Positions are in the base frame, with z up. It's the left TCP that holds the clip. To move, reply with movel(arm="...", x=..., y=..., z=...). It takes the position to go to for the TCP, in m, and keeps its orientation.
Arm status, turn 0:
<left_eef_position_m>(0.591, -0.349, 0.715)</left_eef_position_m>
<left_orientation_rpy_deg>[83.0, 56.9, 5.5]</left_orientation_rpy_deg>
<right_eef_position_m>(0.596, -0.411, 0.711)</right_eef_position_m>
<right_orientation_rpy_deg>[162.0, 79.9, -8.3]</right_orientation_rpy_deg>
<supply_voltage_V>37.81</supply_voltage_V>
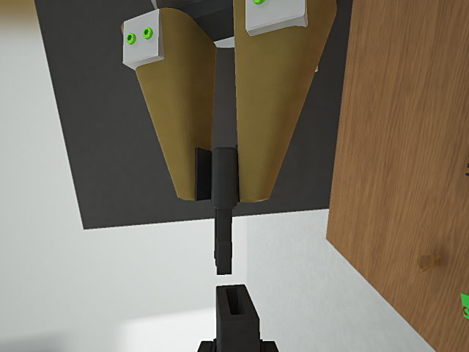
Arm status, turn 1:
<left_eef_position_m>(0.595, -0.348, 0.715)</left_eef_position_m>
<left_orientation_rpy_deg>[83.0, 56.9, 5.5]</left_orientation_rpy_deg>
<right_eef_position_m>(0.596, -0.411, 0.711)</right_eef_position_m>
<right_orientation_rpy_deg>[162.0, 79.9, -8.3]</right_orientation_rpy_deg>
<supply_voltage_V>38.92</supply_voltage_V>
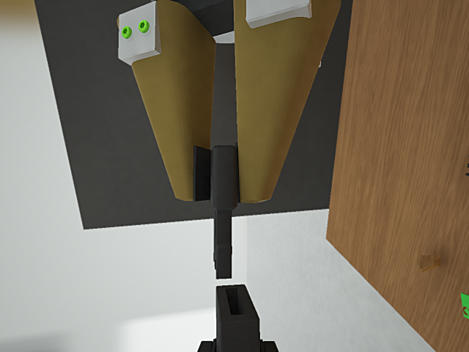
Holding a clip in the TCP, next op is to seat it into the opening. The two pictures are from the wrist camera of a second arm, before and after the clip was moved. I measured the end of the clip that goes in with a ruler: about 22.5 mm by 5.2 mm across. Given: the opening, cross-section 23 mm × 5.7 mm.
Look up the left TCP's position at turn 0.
(0.591, -0.349, 0.715)
